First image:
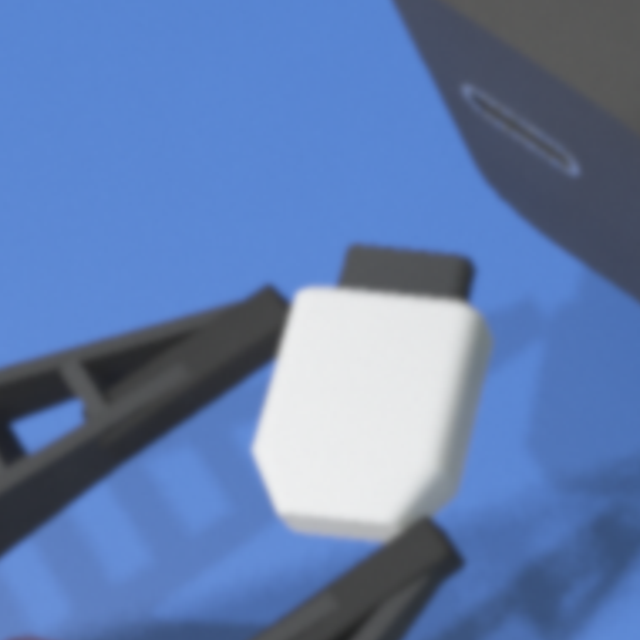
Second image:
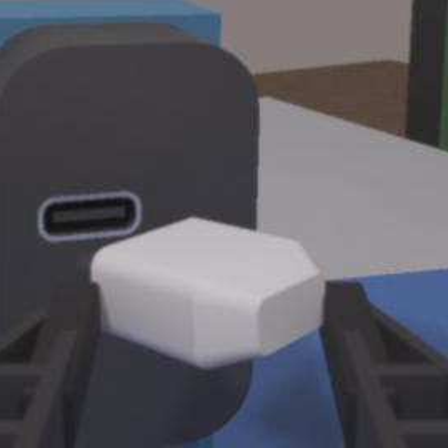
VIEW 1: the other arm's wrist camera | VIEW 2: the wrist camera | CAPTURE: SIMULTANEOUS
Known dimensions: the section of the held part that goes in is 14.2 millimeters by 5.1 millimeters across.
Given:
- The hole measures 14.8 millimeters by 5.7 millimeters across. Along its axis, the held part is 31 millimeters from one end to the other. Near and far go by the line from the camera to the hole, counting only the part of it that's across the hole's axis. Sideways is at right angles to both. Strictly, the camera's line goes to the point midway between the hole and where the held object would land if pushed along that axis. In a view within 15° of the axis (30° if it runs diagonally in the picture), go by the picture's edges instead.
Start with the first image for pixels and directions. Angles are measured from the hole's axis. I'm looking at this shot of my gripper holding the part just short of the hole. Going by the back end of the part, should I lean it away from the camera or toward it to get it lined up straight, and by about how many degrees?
Away from the camera, 17°
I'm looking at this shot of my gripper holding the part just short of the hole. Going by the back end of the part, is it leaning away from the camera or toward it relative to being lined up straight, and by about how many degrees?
Toward the camera, 17°
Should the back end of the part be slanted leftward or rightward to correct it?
It should be slanted leftward.
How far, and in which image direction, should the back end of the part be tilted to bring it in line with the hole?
24° to the left
